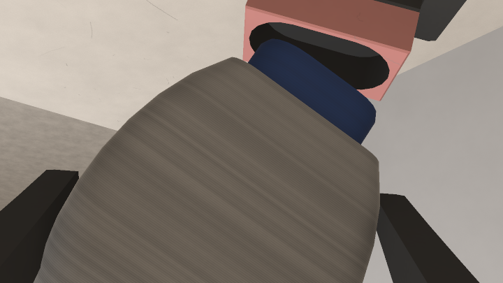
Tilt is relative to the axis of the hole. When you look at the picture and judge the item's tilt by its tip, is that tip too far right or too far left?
The tip is too far right.
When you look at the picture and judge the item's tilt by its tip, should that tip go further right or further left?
The tip should go further left.
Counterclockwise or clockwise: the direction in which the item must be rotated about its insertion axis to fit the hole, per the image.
counterclockwise
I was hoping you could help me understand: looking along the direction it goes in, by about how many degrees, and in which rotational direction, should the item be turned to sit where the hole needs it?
17° counterclockwise
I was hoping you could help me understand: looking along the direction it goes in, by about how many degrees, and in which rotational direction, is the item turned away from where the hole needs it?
17° clockwise
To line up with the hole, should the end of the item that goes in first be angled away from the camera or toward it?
away
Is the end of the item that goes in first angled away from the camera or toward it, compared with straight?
toward
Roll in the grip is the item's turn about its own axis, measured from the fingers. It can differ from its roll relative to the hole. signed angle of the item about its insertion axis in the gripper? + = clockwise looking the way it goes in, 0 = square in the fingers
+10°
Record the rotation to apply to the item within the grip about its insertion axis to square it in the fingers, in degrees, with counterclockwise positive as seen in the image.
+10°
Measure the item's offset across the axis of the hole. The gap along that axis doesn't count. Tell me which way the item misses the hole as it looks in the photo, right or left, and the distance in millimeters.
Right, 2.1 millimeters
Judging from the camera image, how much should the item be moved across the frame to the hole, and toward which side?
2.1 mm toward the left
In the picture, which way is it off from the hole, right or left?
right
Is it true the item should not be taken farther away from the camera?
Yes
